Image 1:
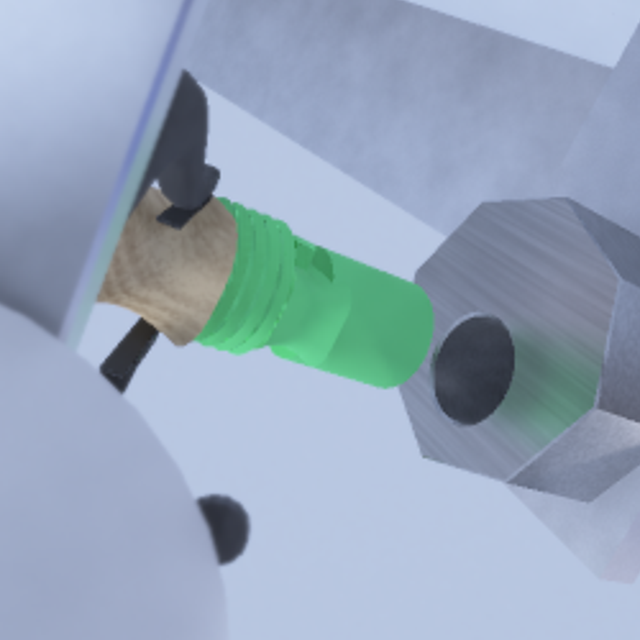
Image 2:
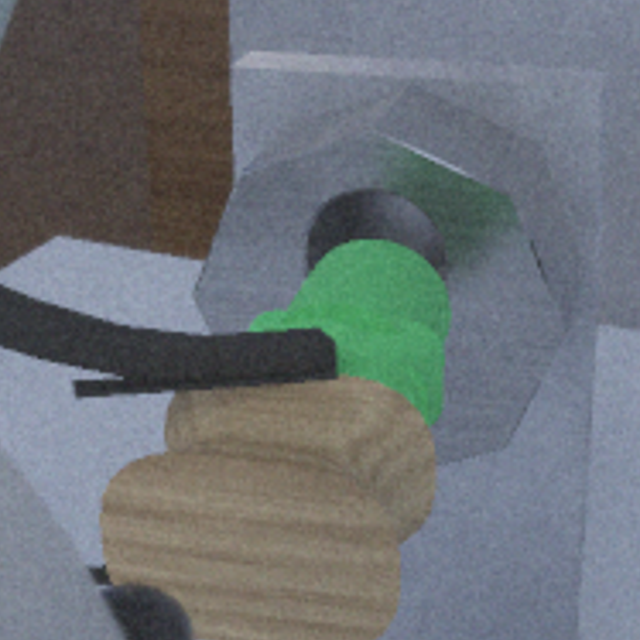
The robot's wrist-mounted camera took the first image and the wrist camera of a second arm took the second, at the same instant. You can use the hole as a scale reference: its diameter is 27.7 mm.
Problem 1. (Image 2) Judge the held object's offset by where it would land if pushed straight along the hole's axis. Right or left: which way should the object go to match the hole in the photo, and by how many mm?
Left, 6.0 mm
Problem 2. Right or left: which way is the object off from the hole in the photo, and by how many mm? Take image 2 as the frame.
Right, 6.0 mm
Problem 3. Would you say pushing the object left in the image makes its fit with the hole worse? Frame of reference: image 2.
No
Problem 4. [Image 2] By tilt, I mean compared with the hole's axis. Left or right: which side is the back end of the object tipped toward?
Right
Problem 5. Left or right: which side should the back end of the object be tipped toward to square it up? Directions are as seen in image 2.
Left
